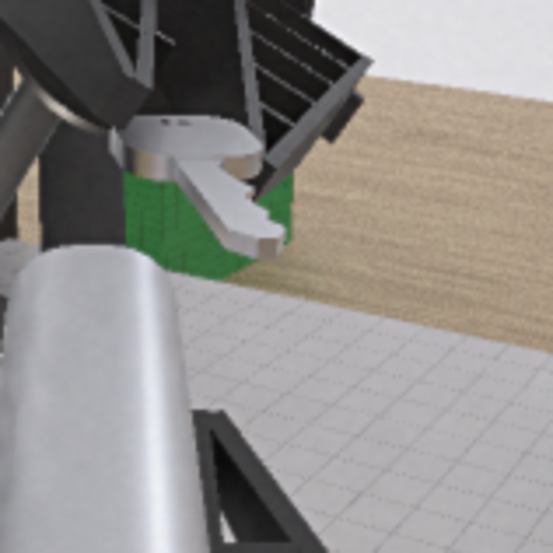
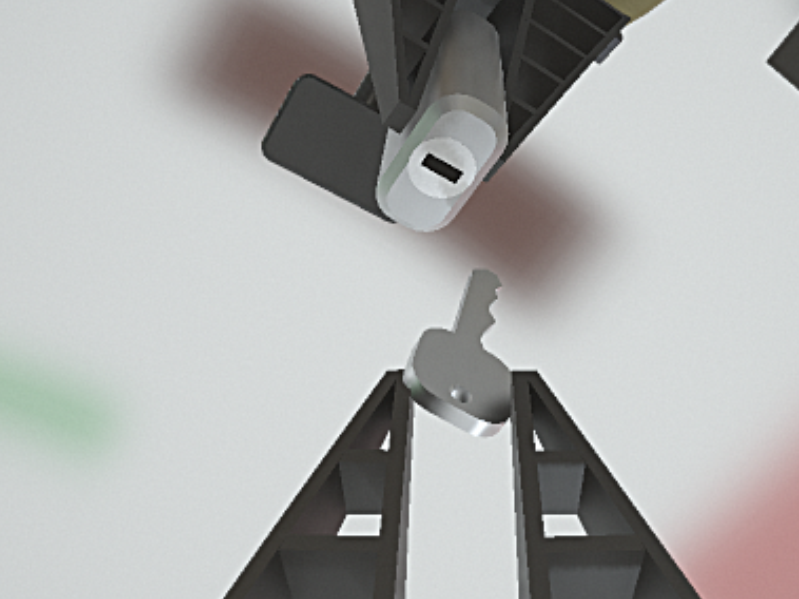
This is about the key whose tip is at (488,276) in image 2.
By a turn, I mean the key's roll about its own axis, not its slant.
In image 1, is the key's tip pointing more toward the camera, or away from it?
toward
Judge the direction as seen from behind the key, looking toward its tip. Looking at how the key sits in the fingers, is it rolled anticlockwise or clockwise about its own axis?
clockwise
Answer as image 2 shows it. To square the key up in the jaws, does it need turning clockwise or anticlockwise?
anticlockwise
